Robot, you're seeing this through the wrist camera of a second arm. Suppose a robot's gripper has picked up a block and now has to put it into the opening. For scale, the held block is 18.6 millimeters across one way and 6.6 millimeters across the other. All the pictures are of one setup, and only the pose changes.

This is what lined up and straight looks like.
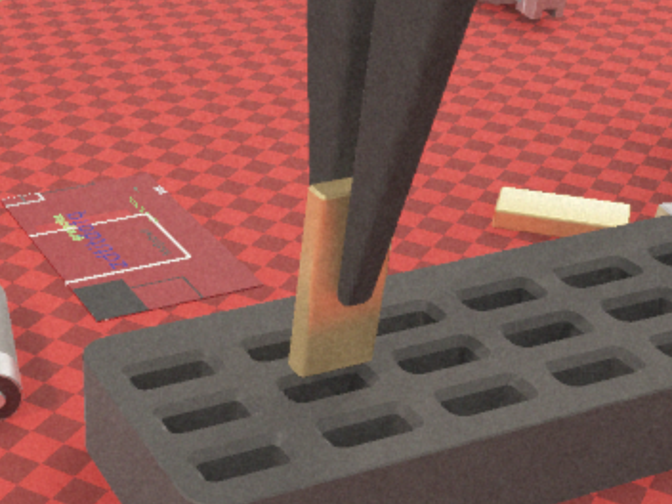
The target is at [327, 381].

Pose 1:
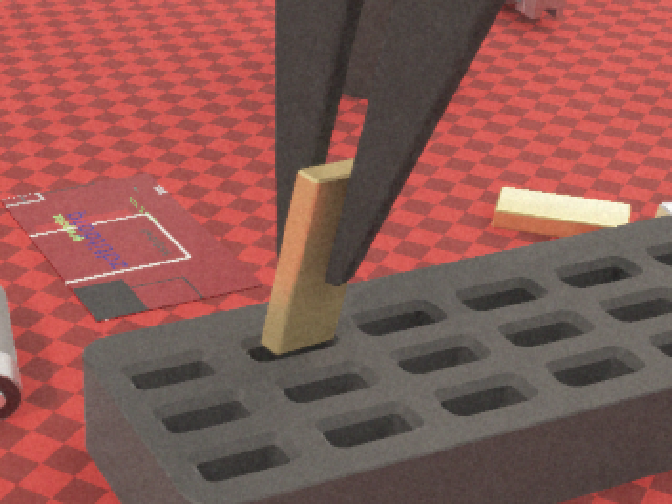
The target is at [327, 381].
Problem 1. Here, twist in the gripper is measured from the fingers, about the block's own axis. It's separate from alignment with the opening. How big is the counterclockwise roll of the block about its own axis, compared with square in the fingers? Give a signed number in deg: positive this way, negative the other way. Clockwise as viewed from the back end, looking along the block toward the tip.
-16
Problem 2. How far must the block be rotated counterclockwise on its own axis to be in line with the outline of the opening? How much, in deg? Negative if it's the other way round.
-13
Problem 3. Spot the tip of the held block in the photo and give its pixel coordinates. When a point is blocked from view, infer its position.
[297, 341]
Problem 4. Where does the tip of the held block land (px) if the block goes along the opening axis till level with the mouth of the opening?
[296, 345]

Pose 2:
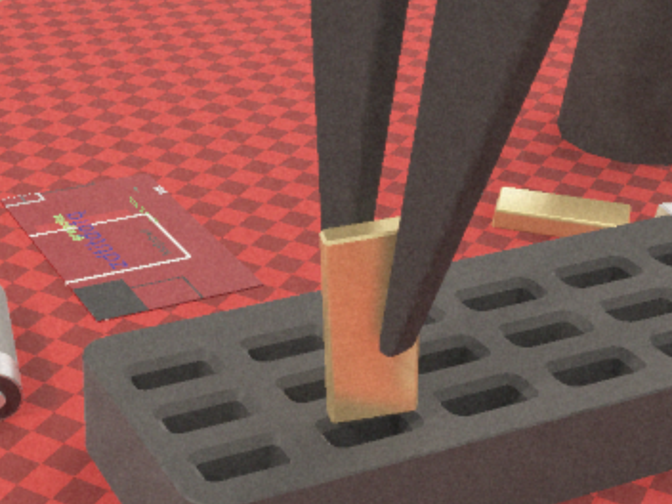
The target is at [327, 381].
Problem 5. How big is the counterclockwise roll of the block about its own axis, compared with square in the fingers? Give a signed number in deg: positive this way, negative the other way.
-31
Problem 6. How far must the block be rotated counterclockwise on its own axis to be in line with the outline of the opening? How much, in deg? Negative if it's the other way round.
19
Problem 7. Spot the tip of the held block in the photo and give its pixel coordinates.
[371, 410]
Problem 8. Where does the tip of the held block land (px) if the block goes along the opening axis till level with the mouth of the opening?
[370, 418]
